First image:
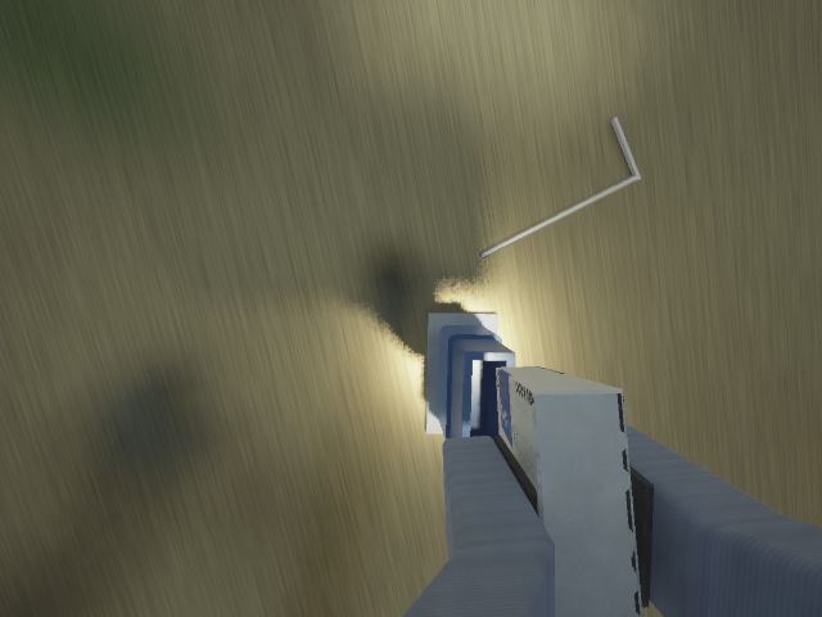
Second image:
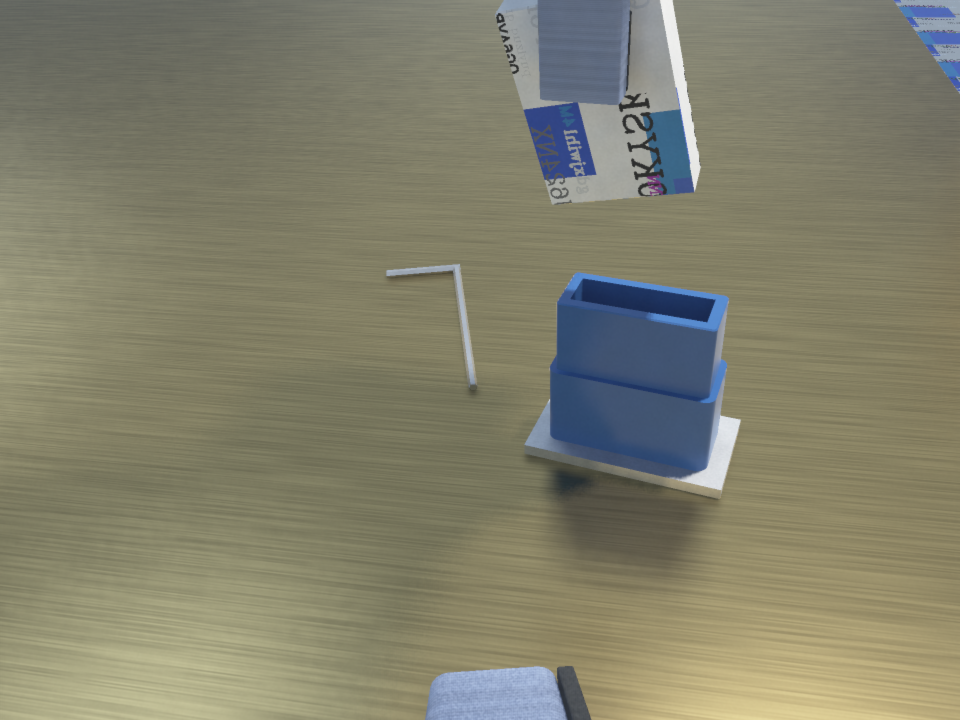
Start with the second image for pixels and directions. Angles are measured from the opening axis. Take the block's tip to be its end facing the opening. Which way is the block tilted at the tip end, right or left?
Right
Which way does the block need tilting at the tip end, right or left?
Left
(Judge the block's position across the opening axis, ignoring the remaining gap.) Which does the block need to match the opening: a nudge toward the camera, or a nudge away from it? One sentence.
It needs a nudge toward the camera.
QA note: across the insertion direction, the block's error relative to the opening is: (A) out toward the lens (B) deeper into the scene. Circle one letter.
B
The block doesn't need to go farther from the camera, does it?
No, it doesn't.
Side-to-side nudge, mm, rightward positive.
6.4 mm
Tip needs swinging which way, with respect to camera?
Toward the camera.
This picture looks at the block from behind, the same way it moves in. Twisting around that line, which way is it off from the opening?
Counterclockwise.
